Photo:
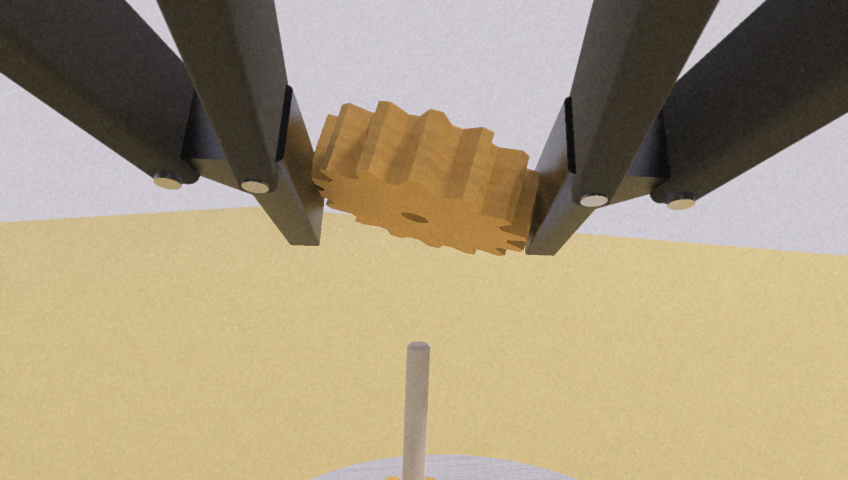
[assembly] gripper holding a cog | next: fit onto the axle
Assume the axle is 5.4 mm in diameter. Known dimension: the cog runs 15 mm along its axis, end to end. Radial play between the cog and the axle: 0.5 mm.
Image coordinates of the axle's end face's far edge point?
[418, 341]

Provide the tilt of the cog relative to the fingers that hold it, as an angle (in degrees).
82

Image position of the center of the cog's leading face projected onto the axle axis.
[423, 219]

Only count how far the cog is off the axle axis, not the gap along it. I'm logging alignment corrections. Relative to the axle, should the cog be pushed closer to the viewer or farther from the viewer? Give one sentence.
It should be pushed closer to the viewer.

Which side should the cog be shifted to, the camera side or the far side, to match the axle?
The camera side, 2.4 mm.

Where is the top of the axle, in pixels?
[418, 343]

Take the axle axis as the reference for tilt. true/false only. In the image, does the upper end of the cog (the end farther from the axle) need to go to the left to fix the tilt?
true

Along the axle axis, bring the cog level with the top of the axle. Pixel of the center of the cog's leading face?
[410, 340]

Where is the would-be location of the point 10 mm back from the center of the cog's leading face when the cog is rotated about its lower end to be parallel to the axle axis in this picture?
[416, 173]

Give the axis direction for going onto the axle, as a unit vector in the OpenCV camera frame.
[-0.04, 0.99, 0.12]

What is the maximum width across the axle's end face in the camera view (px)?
17

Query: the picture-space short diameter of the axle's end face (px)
5

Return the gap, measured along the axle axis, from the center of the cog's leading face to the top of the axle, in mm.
28.3

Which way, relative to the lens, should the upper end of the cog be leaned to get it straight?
Toward the lens

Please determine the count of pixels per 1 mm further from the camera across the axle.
1.3

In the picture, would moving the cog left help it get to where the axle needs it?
No

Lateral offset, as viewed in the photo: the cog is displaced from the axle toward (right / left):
Left
